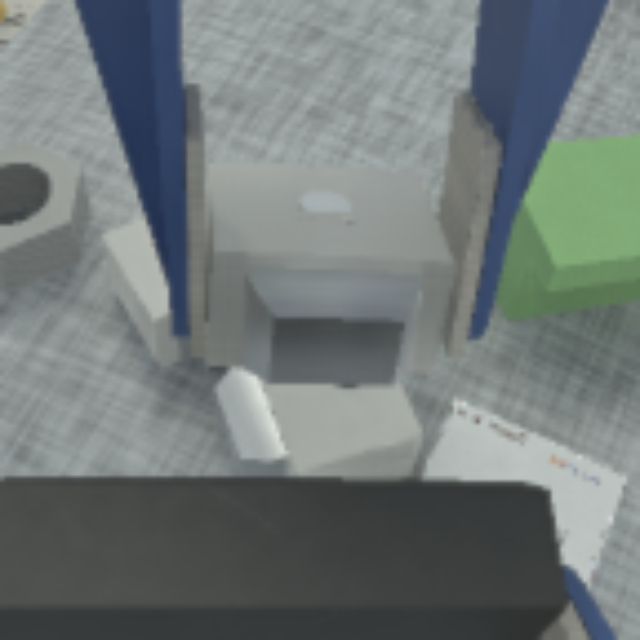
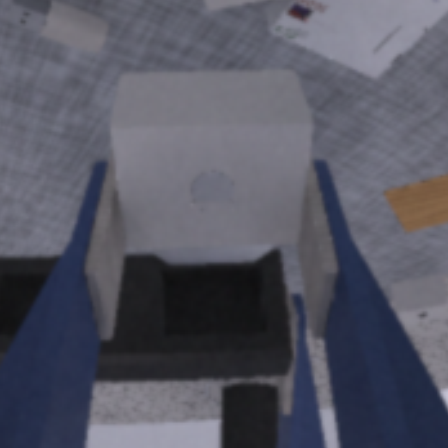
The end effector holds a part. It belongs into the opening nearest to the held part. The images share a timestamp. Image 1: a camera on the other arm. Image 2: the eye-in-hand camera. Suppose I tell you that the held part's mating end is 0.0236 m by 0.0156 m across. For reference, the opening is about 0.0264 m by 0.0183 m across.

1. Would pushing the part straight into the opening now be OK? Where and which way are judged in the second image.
No. Swing the part's back end 15° nearer to the camera, pivoting on its leading end. Then slide it straight in.
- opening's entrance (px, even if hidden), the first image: x=355, y=535
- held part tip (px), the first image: x=335, y=352
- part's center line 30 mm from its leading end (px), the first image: x=314, y=237
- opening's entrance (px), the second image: x=212, y=300
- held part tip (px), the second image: x=210, y=244
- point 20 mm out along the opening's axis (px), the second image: x=212, y=261
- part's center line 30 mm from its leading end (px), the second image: x=210, y=124
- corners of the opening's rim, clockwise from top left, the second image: x=161, y=271, x=261, y=267, x=267, y=330, x=161, y=334
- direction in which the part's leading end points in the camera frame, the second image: [0.01, 0.81, 0.59]
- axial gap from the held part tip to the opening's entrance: 27.7 mm
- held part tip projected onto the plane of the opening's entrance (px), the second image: x=211, y=300
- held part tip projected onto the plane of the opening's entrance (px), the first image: x=352, y=534
